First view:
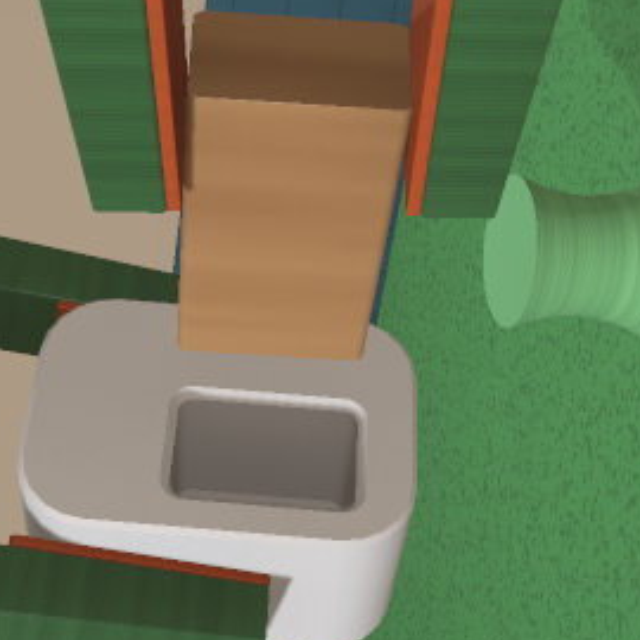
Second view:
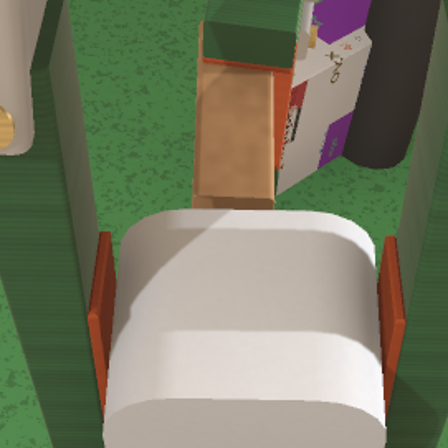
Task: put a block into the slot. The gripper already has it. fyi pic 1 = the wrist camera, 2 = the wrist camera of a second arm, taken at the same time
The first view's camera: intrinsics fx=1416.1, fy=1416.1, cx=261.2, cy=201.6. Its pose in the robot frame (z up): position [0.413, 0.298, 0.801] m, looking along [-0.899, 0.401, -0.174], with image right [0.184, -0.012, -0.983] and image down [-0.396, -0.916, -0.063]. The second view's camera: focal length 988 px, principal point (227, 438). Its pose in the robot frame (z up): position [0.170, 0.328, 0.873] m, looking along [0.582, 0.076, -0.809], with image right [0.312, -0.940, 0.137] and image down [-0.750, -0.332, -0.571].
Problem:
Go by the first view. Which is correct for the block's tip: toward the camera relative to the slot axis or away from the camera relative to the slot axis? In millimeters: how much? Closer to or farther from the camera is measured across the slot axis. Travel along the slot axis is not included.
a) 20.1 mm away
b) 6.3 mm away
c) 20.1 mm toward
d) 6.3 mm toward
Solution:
b

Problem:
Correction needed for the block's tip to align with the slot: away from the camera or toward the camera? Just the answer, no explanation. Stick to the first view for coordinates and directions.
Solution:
toward

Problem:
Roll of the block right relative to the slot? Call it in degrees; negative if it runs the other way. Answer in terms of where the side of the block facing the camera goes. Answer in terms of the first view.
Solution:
2.5

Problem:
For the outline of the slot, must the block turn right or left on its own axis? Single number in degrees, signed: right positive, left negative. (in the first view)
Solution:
-2.5
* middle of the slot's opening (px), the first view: (265, 447)
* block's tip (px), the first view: (271, 312)
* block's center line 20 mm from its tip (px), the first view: (286, 184)
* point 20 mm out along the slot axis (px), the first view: (276, 341)
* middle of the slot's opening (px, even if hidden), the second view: (274, 341)
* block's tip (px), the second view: (230, 243)
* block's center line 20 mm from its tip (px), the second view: (232, 142)
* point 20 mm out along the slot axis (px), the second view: (274, 227)
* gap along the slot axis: 16.3 mm
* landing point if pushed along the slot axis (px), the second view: (228, 337)
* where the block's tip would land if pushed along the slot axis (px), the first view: (263, 399)

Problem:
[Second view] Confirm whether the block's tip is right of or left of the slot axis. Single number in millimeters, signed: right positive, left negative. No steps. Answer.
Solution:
-6.3

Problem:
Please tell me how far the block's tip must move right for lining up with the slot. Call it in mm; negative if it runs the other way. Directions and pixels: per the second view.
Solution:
6.3
